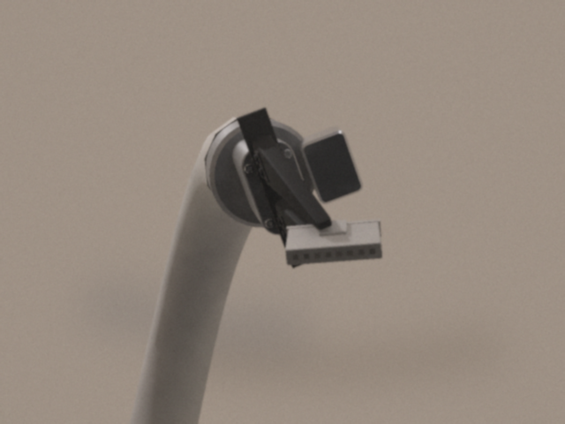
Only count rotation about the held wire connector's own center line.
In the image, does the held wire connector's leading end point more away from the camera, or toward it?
toward
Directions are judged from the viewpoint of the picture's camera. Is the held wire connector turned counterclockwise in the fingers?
no
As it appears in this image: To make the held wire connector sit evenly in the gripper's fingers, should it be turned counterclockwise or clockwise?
counterclockwise
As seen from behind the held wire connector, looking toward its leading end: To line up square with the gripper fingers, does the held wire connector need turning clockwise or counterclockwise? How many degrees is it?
clockwise, 13°
